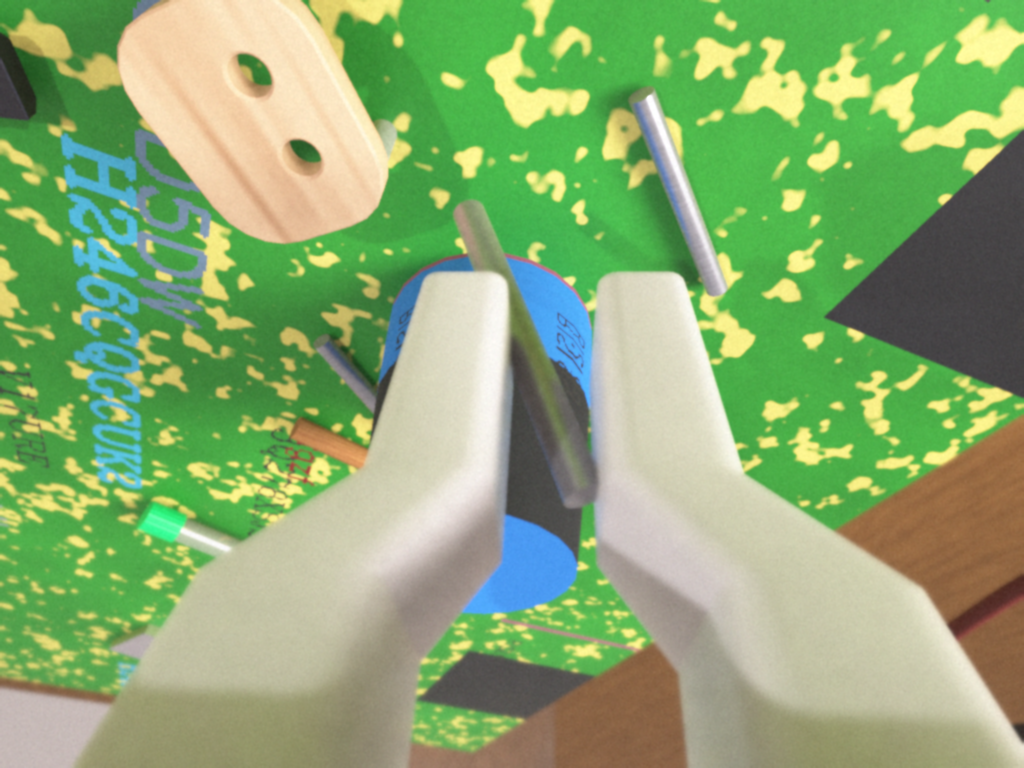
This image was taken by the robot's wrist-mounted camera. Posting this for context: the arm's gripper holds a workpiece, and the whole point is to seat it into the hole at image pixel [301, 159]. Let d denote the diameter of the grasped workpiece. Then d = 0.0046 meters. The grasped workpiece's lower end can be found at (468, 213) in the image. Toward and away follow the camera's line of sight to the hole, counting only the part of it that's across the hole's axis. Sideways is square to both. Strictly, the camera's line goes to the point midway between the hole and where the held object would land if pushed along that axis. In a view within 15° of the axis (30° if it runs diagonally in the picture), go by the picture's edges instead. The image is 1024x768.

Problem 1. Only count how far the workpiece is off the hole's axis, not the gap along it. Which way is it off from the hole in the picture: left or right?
Right
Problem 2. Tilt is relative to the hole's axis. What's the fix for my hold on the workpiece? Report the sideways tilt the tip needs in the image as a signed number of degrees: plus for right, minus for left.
21°
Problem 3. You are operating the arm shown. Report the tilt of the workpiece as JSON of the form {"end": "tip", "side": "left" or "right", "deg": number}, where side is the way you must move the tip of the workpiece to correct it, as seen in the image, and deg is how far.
{"end": "tip", "side": "right", "deg": 21}
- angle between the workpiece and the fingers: 20°
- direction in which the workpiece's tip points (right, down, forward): [-0.29, -0.77, 0.57]
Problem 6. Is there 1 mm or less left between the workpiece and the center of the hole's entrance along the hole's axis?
no
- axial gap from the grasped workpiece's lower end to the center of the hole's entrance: 12.6 mm
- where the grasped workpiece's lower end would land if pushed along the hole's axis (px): (476, 168)
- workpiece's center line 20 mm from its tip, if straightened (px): (453, 304)
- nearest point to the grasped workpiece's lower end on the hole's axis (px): (277, 203)
